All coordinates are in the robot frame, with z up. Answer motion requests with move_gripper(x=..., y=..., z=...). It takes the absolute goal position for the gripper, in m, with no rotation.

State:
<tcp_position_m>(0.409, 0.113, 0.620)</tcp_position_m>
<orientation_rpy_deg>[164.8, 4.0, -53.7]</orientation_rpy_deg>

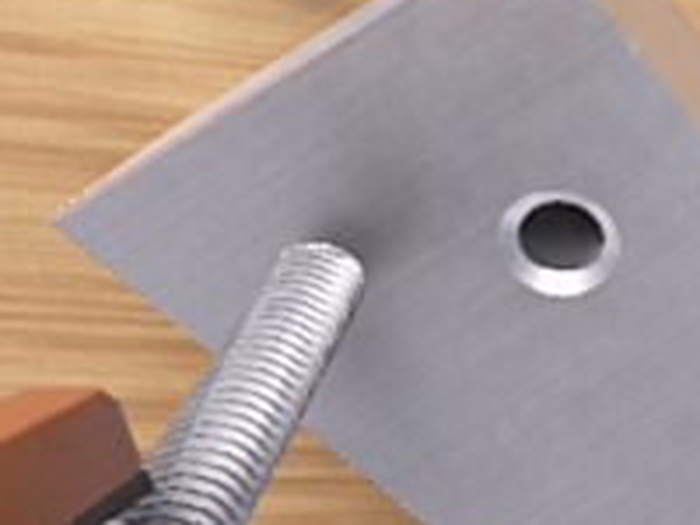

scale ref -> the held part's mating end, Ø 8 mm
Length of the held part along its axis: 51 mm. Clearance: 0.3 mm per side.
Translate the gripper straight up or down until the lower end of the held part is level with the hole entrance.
move_gripper(x=0.409, y=0.113, z=0.616)
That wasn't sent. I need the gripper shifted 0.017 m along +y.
move_gripper(x=0.409, y=0.130, z=0.620)
